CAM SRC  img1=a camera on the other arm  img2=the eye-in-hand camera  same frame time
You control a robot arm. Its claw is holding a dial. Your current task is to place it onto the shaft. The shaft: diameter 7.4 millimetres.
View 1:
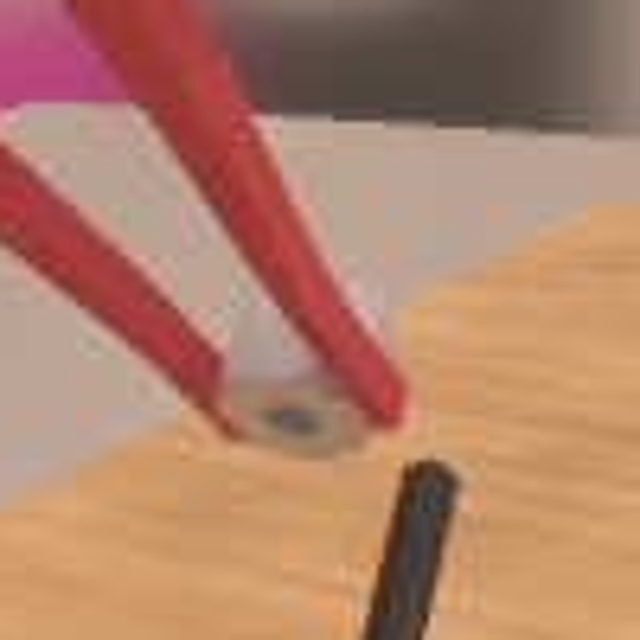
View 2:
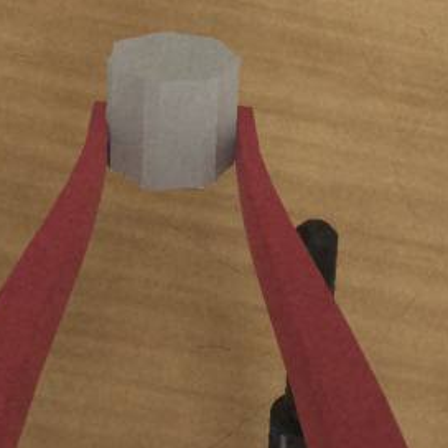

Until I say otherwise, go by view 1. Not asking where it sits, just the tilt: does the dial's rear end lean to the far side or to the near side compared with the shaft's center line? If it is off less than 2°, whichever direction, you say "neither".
neither
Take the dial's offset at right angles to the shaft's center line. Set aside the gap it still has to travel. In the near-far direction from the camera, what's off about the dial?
It's too far from the camera.
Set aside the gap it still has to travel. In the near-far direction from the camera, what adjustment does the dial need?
Move it nearer the camera.
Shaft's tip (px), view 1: [433, 467]
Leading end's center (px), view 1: [291, 420]
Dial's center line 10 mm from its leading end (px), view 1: [308, 358]
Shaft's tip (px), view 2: [317, 225]
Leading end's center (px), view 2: [169, 158]
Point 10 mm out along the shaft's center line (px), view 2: [320, 171]
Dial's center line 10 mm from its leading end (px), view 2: [171, 103]
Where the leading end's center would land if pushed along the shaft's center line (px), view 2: [168, 211]
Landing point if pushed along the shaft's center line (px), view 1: [272, 485]
